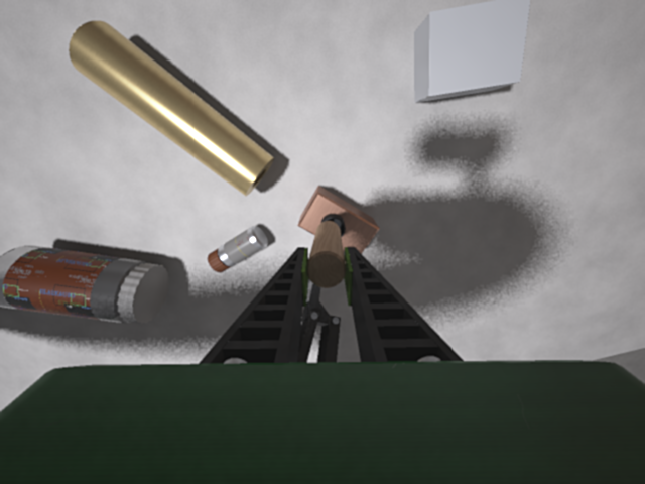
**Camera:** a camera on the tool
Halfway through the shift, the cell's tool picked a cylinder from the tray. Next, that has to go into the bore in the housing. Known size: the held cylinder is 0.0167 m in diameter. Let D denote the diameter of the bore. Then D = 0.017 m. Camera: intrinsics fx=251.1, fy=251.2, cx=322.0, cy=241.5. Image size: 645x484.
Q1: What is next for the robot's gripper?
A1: Swing the cylinder's back end 7° away from the camera, pivoting on its leading end. Move the cylinder 4 mm right and 5 mm away from the camera. Then slide it straight in.
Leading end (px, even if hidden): (328, 232)
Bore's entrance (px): (333, 229)
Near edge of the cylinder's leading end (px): (327, 222)
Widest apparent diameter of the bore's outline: 22 px
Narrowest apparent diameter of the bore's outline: 20 px
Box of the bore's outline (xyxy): [322, 218, 343, 239]
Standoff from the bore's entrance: 22 mm
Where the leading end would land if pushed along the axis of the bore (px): (327, 223)
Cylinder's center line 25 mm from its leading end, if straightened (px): (328, 245)
